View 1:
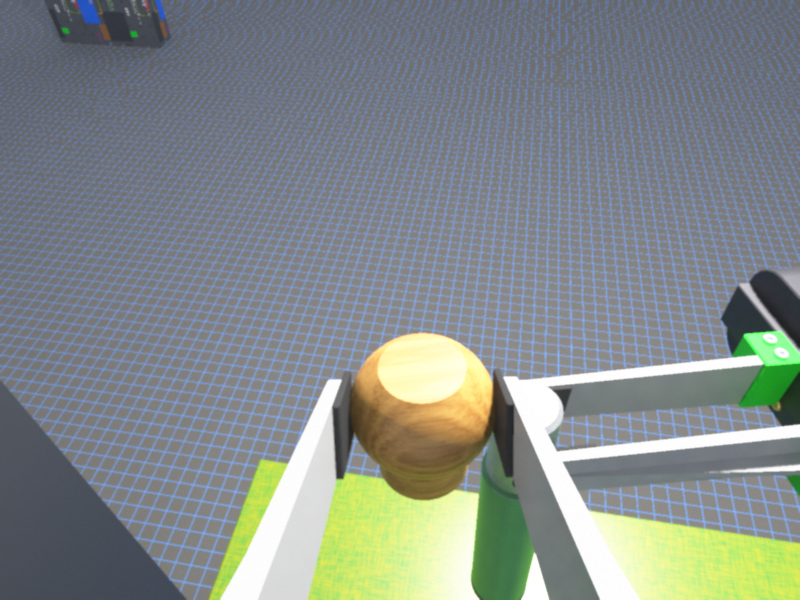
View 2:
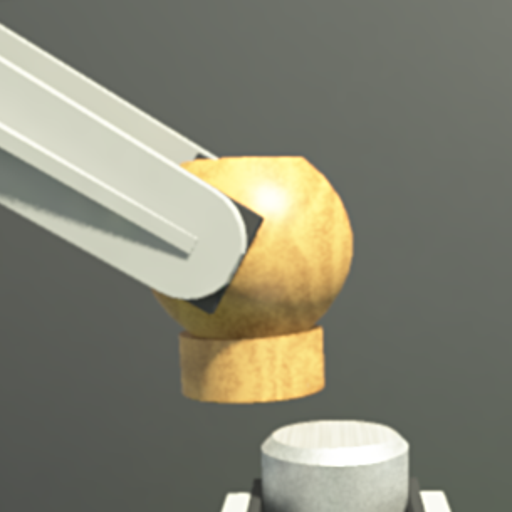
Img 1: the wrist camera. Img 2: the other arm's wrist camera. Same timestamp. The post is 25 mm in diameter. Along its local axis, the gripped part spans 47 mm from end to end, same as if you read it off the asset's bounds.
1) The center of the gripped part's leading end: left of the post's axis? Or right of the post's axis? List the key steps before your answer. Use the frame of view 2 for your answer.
Leading end at [253, 389], post at [334, 434]
Gap along the axis ≈ 0.5 mm
Pushed straight on, it lands at [253, 391]
Its miss has a component of 79.6 px left
Scale that way ≈ 5.27 px/mm
Offset = 79.6 / 5.27 = 15.1 mm
=> left

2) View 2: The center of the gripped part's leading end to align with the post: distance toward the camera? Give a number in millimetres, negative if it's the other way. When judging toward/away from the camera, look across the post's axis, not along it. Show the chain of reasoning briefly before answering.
View 2: leading end at [253, 389], post at [334, 434]
View 1: leading end at [423, 459], post at [527, 404]
Let g be the gap along the axis, d the offset away from view 2's camera, and s the offset to the right in view 2
s ≈ -15.1 mm
In view 2 it looks 9.6 mm out along the axis: 0.97 g + 0.23 d + 0.01 s = 9.6
In view 1 it looks -29.9 mm across the axis (right is positive): -0.9 d - 0.43 s = -29.9
Solving: g = 0.5 mm, d = 40.4 mm
=> 40.4

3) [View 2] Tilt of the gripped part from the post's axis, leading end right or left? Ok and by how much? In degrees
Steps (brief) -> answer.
Leading end at [253, 389]
30 mm back along its center line: [246, 245]
If it were straight, that would be at [249, 245]
The difference has a component of 3.3 px left
At about 4.9 px/mm, that's 3.3 / 4.9 = 0.7 mm
Its rear end leans asin(0.7 / 30) = 1° that way, so its leading end points right
=> right, 1 deg
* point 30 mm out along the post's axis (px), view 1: [537, 346]
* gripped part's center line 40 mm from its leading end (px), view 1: [422, 383]
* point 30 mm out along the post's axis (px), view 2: [332, 258]
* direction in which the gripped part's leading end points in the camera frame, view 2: [0.04, 0.99, 0.16]
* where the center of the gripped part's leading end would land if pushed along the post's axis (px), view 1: [423, 459]
